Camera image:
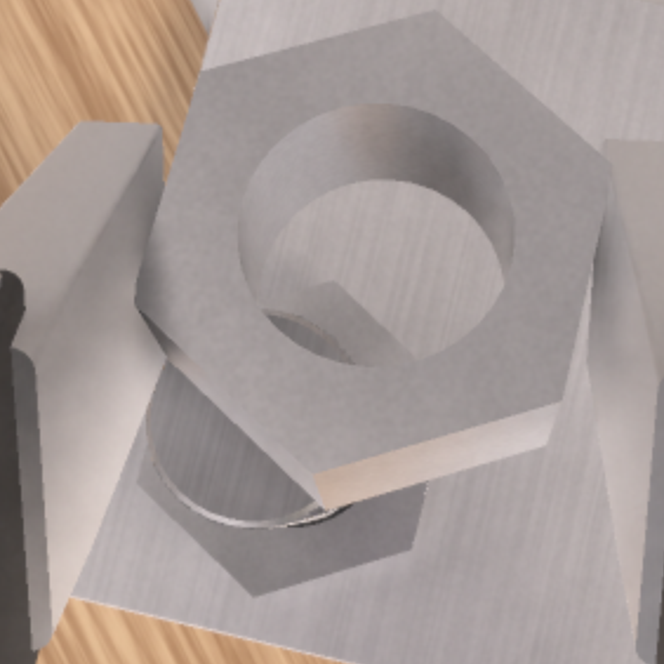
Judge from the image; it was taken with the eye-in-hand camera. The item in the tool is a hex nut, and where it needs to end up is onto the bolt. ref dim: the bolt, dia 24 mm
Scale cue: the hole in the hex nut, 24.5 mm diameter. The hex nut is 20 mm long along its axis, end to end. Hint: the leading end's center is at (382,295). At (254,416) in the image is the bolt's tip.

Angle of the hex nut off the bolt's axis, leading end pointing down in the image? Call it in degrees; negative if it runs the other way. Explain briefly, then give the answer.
Leading end at (382,295)
20 mm back along its center line: (376,233)
If it were straight, that would be at (376,267)
The difference has a component of 34.6 px up in the image
At about 11.19 px/mm, that's 34.6 / 11.19 = 3.1 mm
Its tail end leans asin(3.1 / 20) = 9° that way, so its leading end points down in the image
So: +9
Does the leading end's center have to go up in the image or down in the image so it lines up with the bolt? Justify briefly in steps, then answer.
Leading end at (382,295), bolt at (254,416)
Gap along the axis ≈ 10.4 mm
Pushed straight on, it lands at (384,307)
Its miss has a component of 109.8 px up in the image
Scale that way ≈ 9.46 px/mm
Offset = 109.8 / 9.46 = 11.6 mm
So: Down
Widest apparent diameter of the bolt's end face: 209 px
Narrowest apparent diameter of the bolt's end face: 204 px
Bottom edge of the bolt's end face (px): (252,521)
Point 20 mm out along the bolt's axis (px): (233,405)
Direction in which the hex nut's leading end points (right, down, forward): [-0.04, 0.29, 0.96]
